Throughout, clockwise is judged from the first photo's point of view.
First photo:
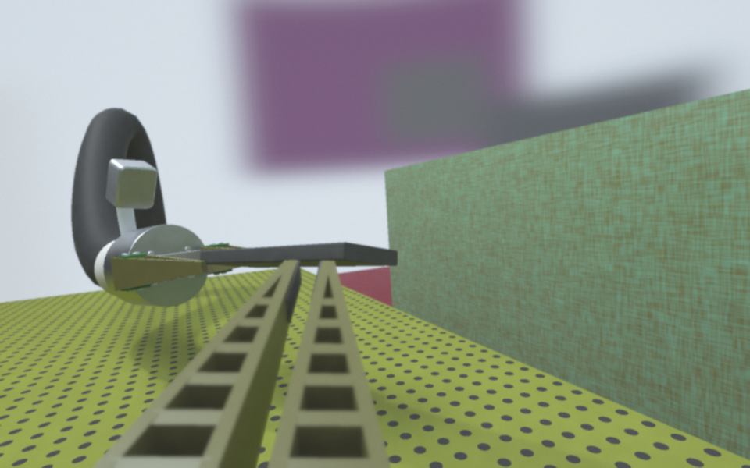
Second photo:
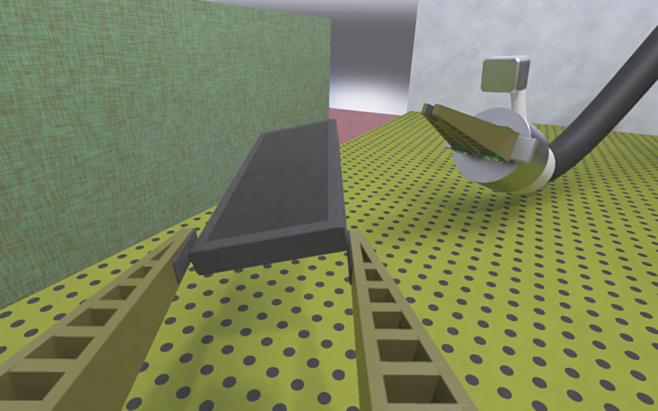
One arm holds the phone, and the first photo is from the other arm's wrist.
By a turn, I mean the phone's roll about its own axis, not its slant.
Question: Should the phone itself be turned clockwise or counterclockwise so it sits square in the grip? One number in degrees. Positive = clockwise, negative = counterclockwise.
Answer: -12

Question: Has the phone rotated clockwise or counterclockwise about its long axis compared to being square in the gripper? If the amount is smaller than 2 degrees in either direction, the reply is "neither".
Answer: Clockwise

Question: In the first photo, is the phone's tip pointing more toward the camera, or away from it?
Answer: Toward
